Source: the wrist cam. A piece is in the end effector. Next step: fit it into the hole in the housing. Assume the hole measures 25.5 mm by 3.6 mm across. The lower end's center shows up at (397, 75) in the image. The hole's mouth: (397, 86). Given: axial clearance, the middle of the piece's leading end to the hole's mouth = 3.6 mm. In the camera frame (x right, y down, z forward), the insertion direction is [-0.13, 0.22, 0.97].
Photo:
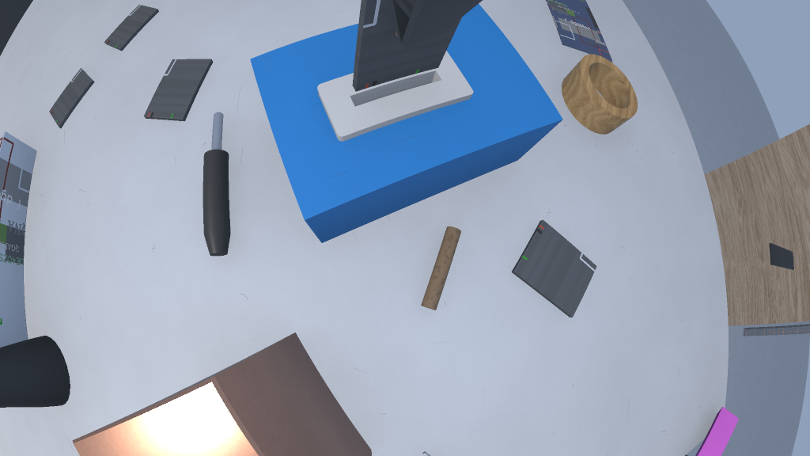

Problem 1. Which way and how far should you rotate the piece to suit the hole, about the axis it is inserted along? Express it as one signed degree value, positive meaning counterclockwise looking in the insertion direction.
-2°
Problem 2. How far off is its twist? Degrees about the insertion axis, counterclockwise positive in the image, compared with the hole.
+2
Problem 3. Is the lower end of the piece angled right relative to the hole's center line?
No
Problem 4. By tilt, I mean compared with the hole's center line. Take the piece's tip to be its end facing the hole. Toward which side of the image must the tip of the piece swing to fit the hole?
Right
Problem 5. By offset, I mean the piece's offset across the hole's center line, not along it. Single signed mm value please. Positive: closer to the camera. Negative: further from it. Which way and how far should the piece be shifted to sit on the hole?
0.8
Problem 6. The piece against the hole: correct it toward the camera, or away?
toward the camera
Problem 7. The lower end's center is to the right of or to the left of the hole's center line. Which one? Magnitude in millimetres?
0.6 mm left
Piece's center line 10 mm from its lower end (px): (404, 50)
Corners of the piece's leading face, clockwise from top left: (352, 85), (434, 62), (438, 68), (355, 92)
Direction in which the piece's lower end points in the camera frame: [-0.18, 0.20, 0.96]
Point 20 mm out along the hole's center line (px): (407, 34)
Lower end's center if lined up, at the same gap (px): (399, 78)
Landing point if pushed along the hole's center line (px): (395, 84)
